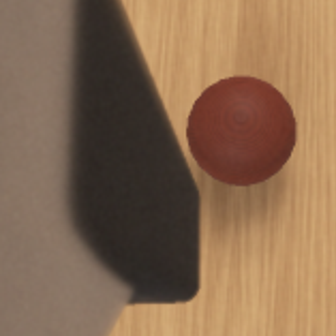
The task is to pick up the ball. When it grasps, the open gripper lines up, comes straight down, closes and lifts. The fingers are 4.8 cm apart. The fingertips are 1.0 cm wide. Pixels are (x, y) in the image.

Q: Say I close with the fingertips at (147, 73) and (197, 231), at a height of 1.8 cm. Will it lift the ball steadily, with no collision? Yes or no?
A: No
